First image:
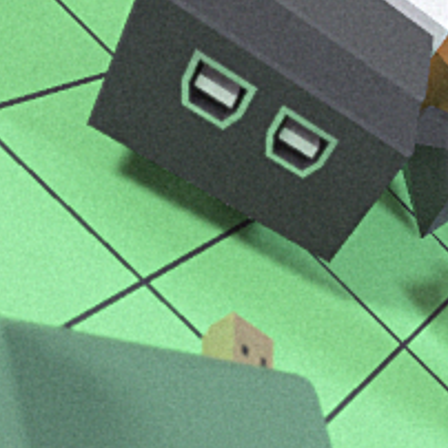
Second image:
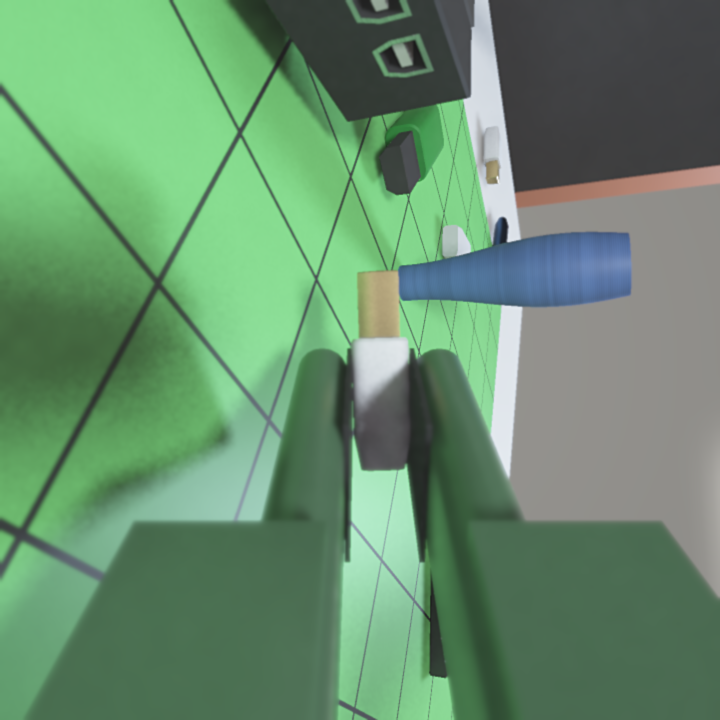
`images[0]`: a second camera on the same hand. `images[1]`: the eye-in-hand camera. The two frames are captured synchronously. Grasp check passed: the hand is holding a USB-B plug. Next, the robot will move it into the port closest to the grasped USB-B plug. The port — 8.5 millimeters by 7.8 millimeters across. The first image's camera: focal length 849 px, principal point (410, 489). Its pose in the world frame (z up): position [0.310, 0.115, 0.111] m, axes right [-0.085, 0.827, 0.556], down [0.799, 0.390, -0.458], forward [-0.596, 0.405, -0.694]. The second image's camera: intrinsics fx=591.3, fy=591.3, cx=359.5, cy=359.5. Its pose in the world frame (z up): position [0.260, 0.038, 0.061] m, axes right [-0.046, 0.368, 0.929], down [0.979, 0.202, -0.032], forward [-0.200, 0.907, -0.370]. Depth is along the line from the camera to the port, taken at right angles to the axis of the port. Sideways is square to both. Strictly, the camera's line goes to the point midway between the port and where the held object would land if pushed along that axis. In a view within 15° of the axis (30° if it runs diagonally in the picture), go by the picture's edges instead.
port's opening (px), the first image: (297, 145)
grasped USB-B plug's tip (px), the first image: (235, 335)
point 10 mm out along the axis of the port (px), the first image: (287, 179)
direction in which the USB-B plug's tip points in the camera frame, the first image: [-0.10, -0.87, 0.48]
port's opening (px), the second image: (402, 58)
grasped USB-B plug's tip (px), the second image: (376, 273)
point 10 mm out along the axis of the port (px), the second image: (400, 104)
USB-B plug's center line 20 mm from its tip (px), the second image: (379, 382)
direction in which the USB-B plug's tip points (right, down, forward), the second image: [-0.03, -1.00, -0.01]
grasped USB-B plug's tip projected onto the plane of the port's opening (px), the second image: (385, 62)
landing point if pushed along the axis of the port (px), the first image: (288, 160)

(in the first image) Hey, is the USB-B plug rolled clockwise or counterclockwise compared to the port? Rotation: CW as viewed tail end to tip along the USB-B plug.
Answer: clockwise

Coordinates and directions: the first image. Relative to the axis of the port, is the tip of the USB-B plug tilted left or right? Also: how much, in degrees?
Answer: 12° left

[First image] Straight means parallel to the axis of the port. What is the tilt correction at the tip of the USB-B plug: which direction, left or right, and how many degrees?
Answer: Right, 12°

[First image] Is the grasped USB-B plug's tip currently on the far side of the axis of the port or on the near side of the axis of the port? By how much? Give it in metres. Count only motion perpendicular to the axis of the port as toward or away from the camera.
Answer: 0.0034 m to the far side

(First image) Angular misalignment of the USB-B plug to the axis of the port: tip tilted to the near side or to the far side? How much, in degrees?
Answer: 4° to the near side

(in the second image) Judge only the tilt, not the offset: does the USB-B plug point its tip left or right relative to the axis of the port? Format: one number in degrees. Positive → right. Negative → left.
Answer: -4

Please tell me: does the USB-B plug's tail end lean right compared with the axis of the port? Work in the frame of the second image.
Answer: yes

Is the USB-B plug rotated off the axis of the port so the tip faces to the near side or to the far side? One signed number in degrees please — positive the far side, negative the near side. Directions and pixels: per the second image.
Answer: -12
